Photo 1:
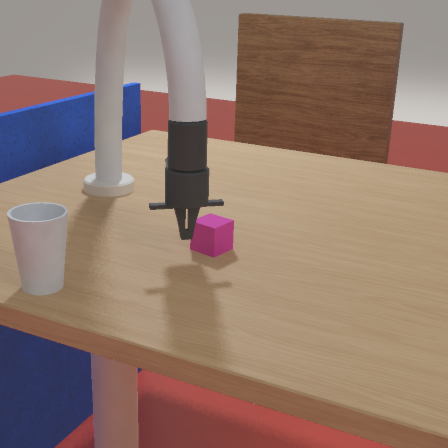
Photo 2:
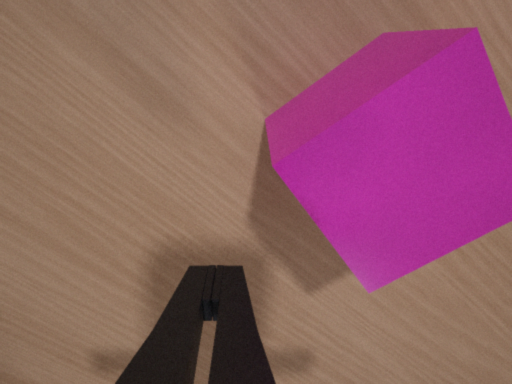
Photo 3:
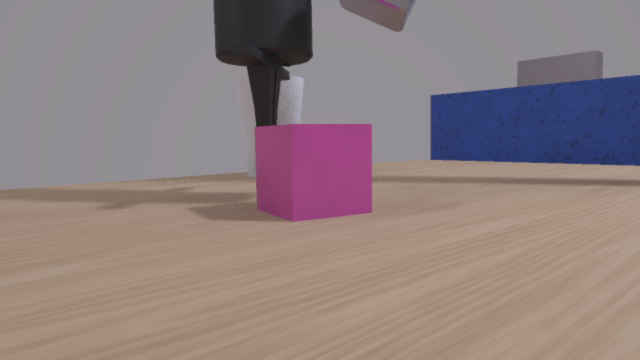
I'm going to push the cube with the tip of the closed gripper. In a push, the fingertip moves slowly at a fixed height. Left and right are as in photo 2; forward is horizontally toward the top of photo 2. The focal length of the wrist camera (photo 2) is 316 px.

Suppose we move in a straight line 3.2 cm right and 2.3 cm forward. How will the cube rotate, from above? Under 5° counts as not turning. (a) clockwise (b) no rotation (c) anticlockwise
b
